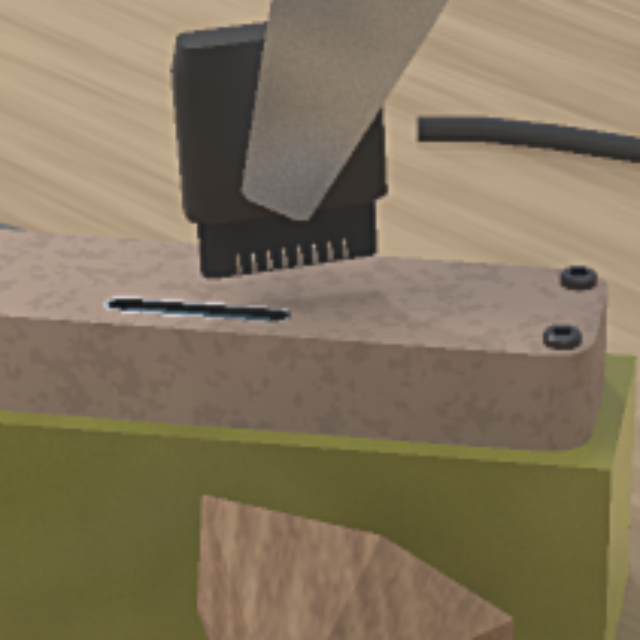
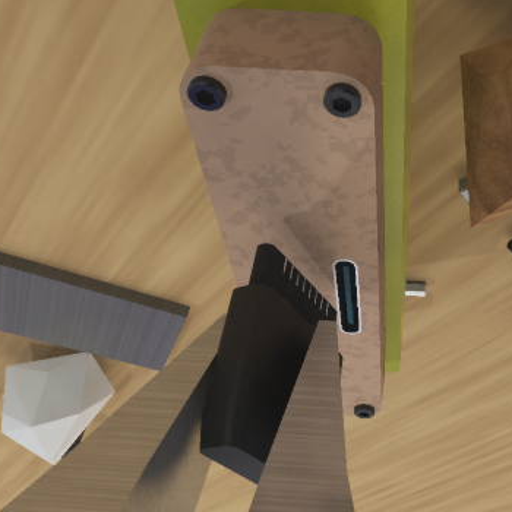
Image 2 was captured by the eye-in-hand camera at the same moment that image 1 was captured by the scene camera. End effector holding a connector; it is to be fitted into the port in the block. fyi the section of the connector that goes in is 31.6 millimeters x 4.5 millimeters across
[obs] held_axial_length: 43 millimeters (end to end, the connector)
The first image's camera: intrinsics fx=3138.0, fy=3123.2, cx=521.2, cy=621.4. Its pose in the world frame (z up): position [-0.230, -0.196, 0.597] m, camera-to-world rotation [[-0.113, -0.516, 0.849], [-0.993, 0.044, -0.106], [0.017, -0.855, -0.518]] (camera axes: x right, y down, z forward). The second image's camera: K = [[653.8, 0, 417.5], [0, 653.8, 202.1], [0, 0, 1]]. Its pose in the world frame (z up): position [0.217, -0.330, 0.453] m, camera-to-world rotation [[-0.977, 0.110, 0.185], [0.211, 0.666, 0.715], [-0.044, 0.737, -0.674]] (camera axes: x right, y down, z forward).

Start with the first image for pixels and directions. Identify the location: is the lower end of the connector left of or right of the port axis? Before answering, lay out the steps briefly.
Leading end at [290, 263], port at [197, 309]
Gap along the axis ≈ 5.6 mm
Pushed straight in, it lands at [290, 292]
Its miss has a component of 93.6 px right
Scale that way ≈ 5.75 px/mm
Offset = 93.6 / 5.75 = 16.3 mm
So: right

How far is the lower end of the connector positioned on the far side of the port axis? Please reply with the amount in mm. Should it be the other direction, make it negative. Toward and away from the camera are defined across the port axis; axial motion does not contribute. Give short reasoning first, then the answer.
The first image: leading end at [290, 263], port at [197, 309]
The second image: leading end at [299, 281], port at [348, 299]
Let g be the gap along the axis, d the offset away from the first image's camera, and s the offset to the right in the first image
s ≈ 16.3 mm
In the first image it looks 7.6 mm out along the axis: 0.9 g + 0.43 d - 0.01 s = 7.6
In the second image it looks -11.4 mm across the axis (right is positive): -0.94 d - 0.34 s = -11.4
Solving: g = 5.6 mm, d = 6.2 mm
So: 6.2

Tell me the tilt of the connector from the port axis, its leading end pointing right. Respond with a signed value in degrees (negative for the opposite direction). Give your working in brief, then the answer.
Leading end at [290, 263]
10 mm back along its center line: [286, 211]
If it were straight, that would be at [288, 210]
The difference has a component of 2.4 px left
At about 5.79 px/mm, that's 2.4 / 5.79 = 0.4 mm
Its back end leans asin(0.4 / 10) = 2° that way, so its leading end points right
So: 2

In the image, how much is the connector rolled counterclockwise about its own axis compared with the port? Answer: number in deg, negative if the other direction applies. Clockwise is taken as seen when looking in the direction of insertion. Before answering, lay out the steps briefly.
Across its leading end, its midline runs from [203, 276] to [375, 250]
Matched to the port, that would run from [203, 260] to [376, 266]
So it's rolled about 24° counterclockwise
So: 24

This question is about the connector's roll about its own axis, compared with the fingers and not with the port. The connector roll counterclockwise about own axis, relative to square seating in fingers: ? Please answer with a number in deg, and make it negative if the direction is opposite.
24
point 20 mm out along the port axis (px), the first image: [193, 203]
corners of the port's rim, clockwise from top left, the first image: [113, 297], [288, 310], [283, 322], [106, 309]
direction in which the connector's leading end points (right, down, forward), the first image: [0.02, 0.85, 0.53]
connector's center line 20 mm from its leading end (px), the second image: [285, 362]
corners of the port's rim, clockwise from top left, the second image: [334, 261], [354, 262], [359, 332], [341, 331]
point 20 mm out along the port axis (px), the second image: [337, 372]
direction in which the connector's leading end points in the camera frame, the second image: [0.03, -0.76, 0.64]
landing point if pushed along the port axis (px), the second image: [303, 262]

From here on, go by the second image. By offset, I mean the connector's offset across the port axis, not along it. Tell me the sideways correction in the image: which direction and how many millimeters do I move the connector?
Right, 12.0 mm

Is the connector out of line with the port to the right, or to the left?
left
